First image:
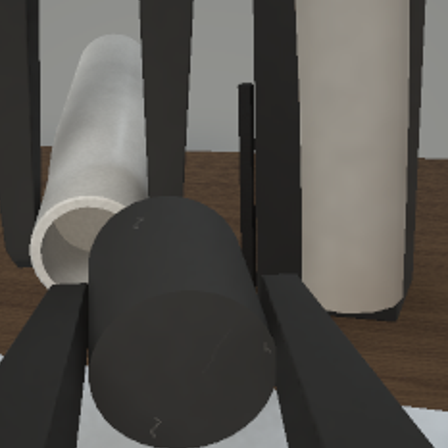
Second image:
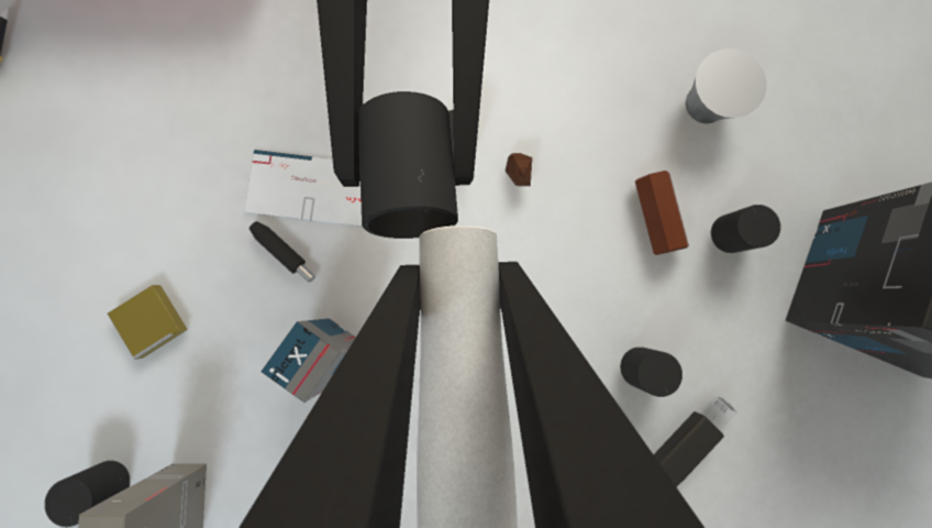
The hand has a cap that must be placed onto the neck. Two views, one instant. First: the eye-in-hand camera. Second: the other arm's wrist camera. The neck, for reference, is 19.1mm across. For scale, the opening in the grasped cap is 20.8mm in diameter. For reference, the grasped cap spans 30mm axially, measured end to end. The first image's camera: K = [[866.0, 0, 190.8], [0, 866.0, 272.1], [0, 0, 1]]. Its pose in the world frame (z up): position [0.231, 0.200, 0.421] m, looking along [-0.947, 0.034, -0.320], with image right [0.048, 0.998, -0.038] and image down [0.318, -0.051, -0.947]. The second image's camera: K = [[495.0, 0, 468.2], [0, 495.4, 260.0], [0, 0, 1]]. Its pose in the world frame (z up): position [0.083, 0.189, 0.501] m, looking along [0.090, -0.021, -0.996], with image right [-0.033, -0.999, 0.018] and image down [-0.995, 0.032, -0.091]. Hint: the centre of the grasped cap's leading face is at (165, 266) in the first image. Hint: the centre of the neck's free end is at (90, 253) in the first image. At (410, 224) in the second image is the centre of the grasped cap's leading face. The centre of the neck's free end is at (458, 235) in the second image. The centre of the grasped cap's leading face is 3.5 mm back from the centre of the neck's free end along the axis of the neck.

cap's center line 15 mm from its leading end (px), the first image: (173, 315)
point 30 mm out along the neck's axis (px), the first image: (77, 348)
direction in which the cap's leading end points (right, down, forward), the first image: [-0.11, -0.46, 0.88]
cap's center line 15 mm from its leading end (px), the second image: (407, 168)
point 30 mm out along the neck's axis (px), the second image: (454, 122)
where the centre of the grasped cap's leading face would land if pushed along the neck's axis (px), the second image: (410, 238)
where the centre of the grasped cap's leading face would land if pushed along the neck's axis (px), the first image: (164, 257)

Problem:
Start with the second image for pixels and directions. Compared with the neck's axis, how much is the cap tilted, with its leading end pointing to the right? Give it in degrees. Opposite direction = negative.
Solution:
3

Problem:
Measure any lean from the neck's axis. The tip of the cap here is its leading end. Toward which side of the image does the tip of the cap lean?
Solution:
Right

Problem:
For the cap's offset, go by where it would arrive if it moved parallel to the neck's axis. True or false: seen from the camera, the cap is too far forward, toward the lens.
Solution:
False

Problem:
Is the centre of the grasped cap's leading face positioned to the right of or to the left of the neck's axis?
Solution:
left

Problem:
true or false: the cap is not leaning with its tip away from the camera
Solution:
true

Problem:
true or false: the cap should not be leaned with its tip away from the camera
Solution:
false

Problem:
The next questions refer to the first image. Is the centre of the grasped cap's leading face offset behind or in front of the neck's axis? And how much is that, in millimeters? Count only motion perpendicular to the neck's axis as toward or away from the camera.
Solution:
0.2 mm behind
